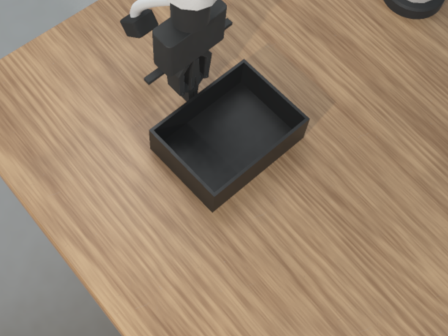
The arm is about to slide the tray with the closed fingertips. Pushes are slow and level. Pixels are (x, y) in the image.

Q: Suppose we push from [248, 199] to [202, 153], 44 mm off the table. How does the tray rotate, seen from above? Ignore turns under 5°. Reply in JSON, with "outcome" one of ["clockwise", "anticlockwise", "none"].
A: {"outcome": "clockwise"}
